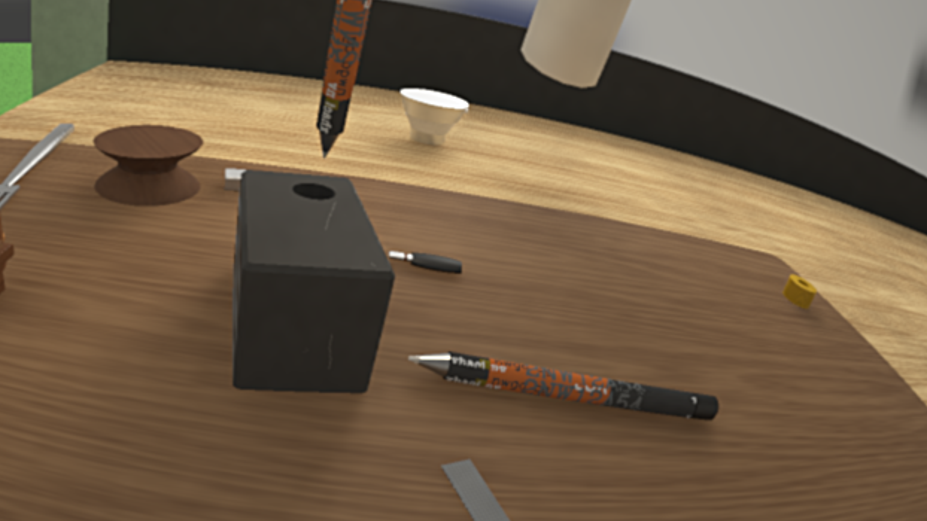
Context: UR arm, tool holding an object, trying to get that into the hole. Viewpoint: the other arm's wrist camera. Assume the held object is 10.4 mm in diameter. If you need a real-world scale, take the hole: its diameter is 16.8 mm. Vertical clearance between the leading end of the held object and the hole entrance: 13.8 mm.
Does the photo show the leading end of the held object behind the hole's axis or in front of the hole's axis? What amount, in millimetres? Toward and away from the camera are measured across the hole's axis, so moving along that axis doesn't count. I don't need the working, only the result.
0.3 mm behind

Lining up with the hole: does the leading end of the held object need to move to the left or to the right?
left

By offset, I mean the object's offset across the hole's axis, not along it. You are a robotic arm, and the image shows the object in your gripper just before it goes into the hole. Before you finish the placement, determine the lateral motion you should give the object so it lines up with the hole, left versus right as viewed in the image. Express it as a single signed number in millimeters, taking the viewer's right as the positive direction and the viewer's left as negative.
-2.1 mm

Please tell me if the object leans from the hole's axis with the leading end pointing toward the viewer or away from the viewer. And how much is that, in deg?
19 degrees away

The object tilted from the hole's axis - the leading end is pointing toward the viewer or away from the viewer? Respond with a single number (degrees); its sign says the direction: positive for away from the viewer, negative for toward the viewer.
19

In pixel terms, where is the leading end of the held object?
(324, 157)

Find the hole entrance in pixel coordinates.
(313, 191)

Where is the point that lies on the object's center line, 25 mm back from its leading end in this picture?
(335, 101)

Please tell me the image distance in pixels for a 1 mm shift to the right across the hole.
2.6

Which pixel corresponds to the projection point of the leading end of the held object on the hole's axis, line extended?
(318, 157)

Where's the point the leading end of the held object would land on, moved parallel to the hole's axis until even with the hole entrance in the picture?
(319, 191)
